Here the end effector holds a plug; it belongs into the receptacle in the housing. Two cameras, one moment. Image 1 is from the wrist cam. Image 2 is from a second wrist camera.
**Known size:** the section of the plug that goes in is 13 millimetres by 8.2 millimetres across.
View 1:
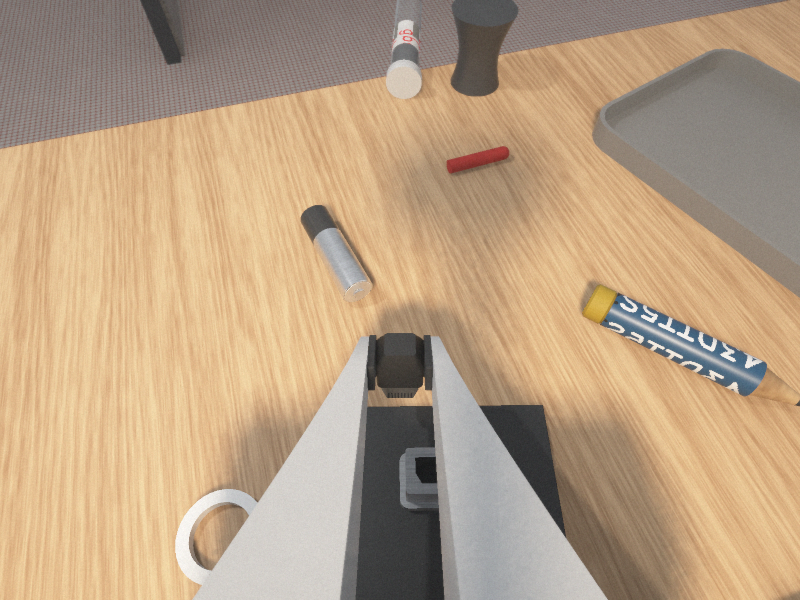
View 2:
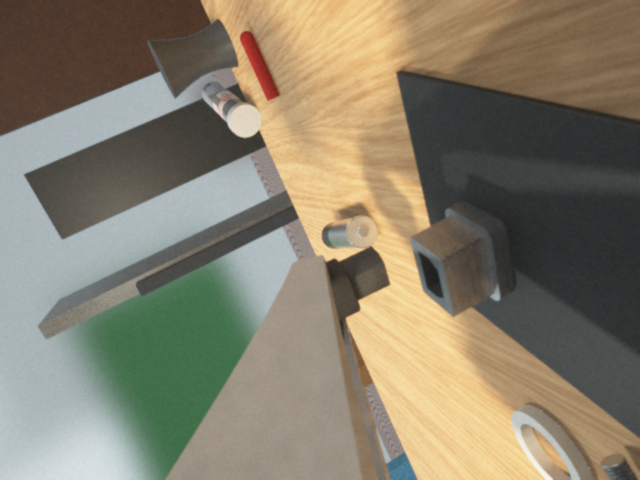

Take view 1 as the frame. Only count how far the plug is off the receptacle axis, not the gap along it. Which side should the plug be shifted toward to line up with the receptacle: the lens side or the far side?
the lens side
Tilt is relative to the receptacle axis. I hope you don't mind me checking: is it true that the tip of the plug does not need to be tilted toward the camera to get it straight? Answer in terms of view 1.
Yes
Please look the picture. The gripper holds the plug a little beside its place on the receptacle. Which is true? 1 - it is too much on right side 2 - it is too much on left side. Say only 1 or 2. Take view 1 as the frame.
2
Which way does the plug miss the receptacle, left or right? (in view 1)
left
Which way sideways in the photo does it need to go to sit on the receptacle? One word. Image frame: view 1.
right
